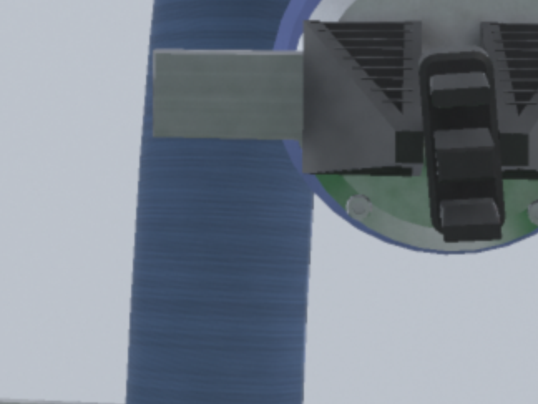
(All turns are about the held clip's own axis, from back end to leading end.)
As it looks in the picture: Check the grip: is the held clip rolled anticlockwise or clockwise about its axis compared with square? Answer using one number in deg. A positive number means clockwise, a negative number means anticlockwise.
-5

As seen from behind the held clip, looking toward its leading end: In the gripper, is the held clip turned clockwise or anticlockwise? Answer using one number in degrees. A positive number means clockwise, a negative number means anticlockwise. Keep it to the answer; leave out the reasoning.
5
